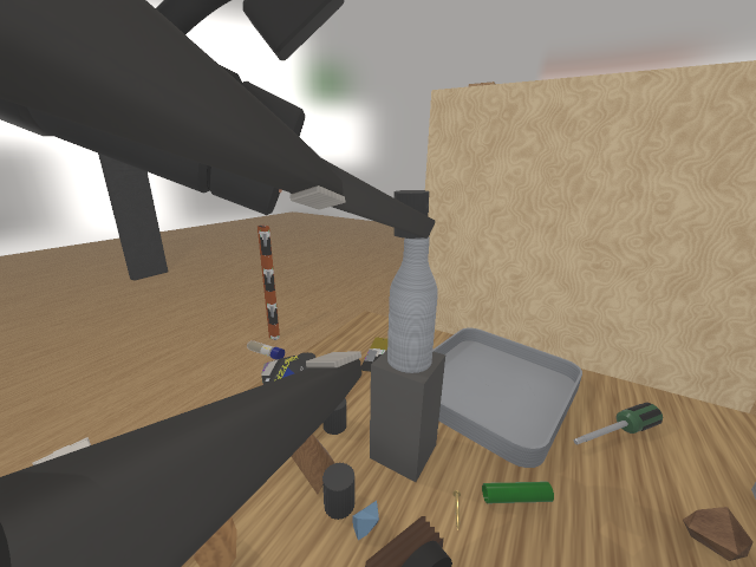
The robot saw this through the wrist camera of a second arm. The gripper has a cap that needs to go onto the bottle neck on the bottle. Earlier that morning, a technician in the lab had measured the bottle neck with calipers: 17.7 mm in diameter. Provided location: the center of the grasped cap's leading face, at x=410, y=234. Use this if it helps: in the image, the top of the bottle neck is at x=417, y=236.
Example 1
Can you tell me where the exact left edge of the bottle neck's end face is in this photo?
x=404, y=236

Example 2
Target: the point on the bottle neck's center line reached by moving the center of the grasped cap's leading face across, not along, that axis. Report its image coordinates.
x=417, y=234

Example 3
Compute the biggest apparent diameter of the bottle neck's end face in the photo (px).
25

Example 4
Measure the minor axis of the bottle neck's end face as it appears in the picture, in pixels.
5

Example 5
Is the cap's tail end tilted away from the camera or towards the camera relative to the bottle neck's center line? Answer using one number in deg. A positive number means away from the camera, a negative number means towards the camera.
-1

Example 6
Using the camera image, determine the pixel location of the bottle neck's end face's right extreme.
x=429, y=237

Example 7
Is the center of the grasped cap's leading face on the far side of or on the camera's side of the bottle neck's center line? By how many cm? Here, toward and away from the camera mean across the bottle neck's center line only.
Hard to tell from this view: probably between 1.5 cm to the camera's side and 0.2 cm to the far side. I'd look again from closer, or from another side.

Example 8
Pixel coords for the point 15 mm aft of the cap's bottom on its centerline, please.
x=411, y=212

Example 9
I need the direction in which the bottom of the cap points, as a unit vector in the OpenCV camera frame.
[0.02, 0.93, 0.36]

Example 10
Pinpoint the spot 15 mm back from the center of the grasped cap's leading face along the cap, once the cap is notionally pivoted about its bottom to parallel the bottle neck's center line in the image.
x=411, y=212

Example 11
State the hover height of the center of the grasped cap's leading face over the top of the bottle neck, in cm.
0.2

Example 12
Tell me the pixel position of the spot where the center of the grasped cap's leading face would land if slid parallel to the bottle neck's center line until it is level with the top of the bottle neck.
x=410, y=236

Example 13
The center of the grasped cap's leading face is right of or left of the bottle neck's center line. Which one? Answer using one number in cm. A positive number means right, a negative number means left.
-0.5

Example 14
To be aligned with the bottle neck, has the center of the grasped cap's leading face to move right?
yes
